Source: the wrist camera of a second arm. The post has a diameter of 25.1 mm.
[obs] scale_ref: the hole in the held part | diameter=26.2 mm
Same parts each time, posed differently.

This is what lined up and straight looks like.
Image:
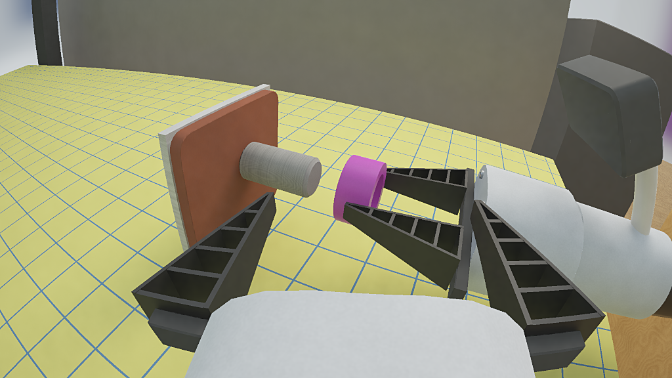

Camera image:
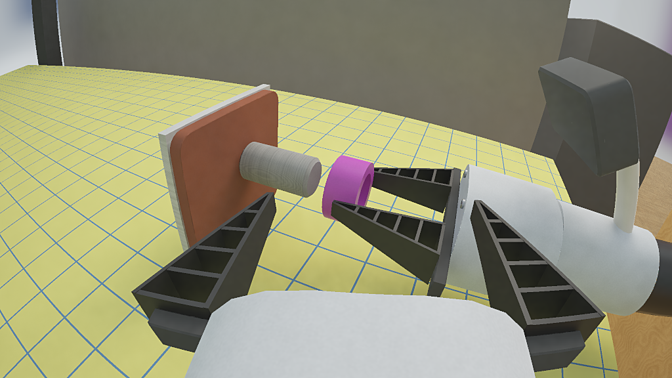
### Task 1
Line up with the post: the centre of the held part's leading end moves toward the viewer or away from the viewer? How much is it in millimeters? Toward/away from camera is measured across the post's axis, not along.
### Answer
Toward, 7 mm

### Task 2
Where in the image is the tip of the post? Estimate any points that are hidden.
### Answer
(314, 178)

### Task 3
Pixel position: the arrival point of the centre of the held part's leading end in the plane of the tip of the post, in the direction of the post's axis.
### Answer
(317, 181)

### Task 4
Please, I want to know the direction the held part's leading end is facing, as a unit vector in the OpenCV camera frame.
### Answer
[-0.93, -0.27, 0.26]

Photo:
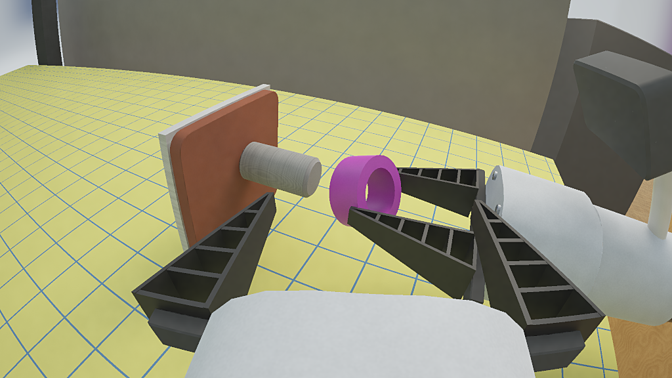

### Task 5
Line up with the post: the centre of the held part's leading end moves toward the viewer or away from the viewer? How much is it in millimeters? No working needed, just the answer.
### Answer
Away, 7 mm

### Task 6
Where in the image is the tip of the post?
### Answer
(314, 178)

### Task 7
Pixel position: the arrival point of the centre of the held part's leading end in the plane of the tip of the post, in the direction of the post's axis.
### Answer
(310, 179)

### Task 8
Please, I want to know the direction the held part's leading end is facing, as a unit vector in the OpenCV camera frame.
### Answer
[-0.73, -0.04, 0.69]

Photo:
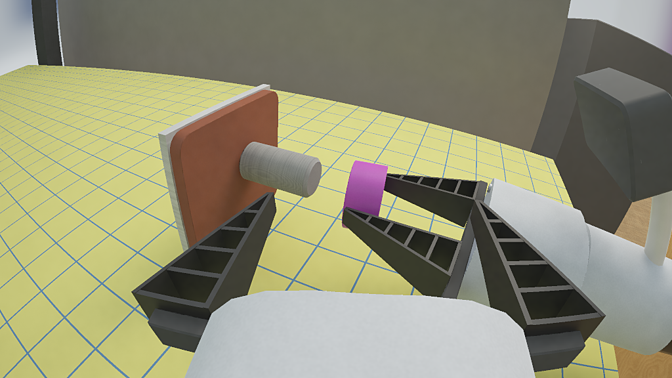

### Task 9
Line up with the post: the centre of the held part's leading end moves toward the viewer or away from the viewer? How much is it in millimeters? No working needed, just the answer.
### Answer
Away, 1 mm

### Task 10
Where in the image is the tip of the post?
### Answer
(314, 178)

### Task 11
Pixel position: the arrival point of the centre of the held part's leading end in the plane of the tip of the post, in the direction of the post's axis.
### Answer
(312, 183)

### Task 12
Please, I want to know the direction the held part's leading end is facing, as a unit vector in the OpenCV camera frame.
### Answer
[-0.97, -0.19, 0.15]

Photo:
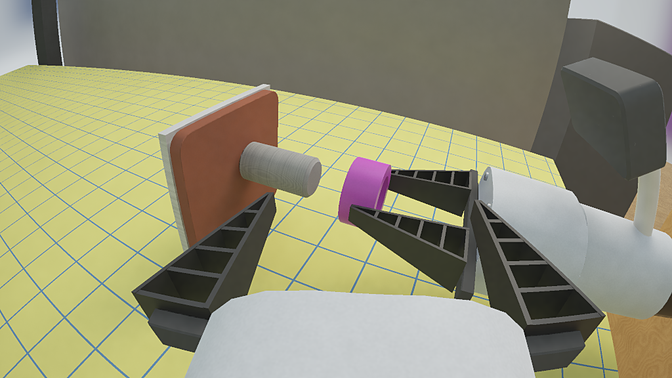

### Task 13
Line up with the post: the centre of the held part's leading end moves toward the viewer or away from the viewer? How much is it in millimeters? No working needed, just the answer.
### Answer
0 mm

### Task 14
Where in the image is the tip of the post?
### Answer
(314, 178)

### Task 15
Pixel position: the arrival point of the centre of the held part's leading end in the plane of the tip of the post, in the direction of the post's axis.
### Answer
(314, 179)

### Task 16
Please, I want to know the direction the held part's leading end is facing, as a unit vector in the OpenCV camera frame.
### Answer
[-0.93, -0.27, 0.26]

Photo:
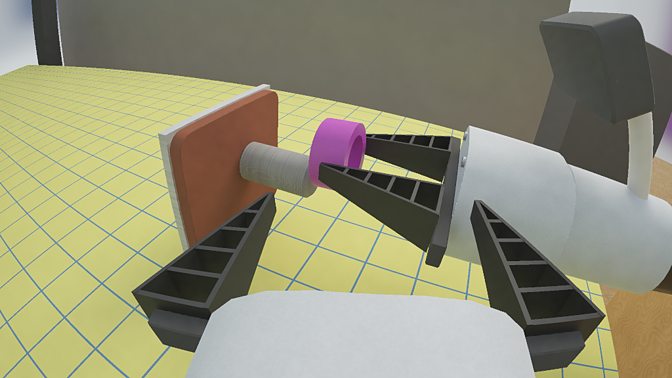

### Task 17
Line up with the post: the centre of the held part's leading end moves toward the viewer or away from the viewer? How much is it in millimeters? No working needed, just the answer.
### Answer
Away, 10 mm

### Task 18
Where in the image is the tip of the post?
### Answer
(314, 178)

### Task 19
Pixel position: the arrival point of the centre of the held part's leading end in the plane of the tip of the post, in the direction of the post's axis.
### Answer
(316, 150)

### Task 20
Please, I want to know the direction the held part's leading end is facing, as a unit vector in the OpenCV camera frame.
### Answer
[-0.93, -0.22, 0.29]

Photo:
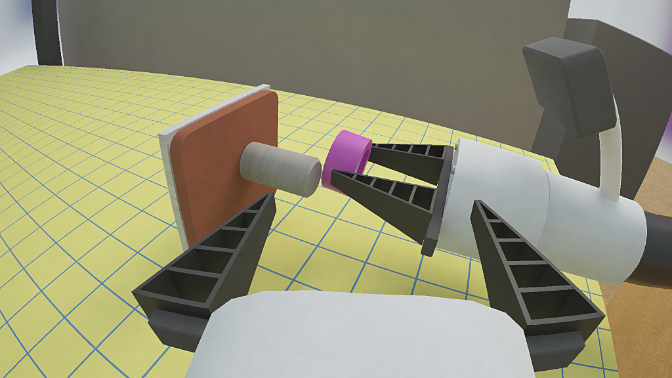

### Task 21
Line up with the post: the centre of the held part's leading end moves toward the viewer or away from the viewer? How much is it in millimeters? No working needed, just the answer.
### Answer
Toward, 18 mm

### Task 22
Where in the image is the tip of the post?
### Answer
(314, 178)

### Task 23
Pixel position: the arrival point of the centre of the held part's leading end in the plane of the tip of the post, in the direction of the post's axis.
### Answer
(330, 157)

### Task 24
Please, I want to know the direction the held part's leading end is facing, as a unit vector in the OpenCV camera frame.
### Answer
[-0.91, -0.37, 0.18]

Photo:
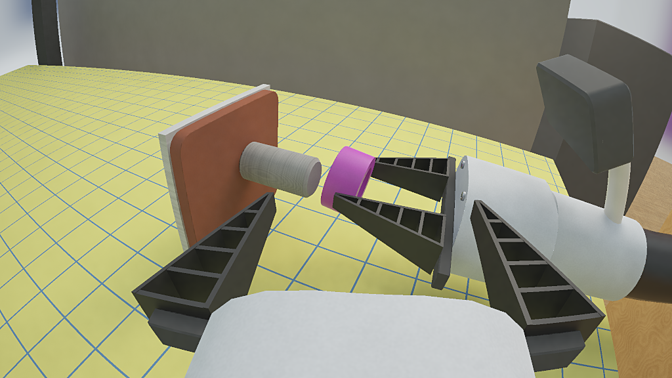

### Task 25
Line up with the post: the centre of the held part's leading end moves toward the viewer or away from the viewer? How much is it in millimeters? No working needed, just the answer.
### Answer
Toward, 8 mm

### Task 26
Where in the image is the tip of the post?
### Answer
(314, 178)

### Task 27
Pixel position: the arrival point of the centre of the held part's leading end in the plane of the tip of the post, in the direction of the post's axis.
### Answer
(320, 171)

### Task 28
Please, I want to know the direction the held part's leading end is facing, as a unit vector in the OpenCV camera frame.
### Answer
[-0.91, -0.38, 0.18]
